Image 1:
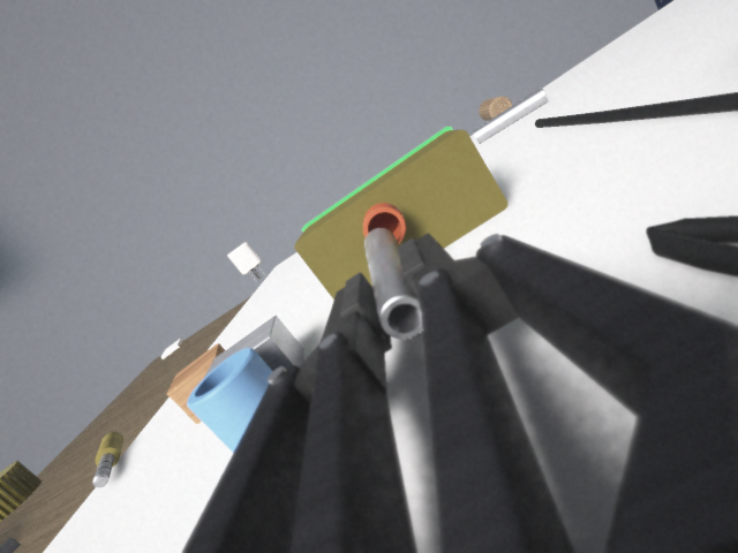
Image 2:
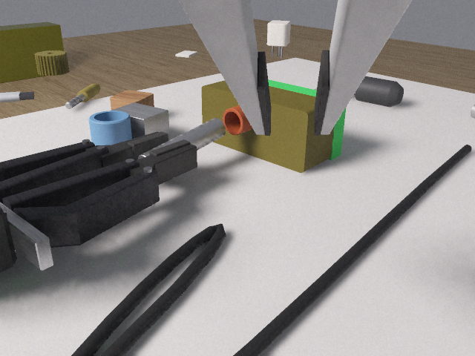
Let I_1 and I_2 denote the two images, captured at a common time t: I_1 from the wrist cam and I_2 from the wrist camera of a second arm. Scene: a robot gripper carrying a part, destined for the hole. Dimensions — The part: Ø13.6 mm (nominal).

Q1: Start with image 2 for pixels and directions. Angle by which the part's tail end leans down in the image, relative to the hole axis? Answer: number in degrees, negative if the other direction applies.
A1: +6.1

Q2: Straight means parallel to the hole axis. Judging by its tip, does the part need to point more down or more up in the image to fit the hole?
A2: down

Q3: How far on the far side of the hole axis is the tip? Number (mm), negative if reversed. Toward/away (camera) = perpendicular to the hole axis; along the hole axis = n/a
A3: +4.6

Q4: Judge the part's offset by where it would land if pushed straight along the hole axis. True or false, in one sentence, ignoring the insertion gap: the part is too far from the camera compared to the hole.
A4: True, it is too far from the camera.

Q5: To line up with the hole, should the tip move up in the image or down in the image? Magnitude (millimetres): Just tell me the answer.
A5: up, 0.2 mm

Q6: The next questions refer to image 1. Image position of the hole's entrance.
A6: (384, 228)

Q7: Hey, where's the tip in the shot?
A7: (380, 243)

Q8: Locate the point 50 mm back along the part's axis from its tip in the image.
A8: (397, 295)

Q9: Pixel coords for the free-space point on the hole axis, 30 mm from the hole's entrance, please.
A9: (387, 246)

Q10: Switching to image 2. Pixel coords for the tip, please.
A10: (218, 127)

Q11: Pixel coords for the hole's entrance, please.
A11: (232, 122)

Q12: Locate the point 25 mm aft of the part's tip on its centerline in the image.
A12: (192, 141)

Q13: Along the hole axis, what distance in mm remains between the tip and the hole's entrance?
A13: 9.7 mm

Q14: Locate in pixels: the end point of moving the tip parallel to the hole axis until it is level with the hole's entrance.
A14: (228, 124)

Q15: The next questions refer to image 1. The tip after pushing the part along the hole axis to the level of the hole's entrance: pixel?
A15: (379, 238)

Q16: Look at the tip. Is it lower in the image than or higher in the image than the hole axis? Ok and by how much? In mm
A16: lower, 4.2 mm

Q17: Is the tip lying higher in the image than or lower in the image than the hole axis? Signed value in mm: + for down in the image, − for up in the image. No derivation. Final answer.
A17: +4.2

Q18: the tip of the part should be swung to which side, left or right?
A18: right
